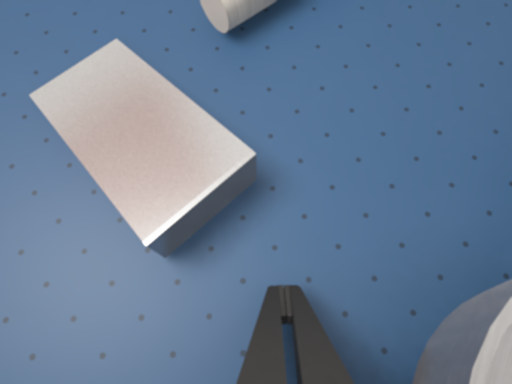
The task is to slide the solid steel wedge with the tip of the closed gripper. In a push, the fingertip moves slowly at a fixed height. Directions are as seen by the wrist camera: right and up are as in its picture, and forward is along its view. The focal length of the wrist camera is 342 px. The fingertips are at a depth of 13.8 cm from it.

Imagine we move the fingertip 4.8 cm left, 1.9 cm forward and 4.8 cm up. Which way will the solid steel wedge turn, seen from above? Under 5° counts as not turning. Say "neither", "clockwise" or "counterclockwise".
neither
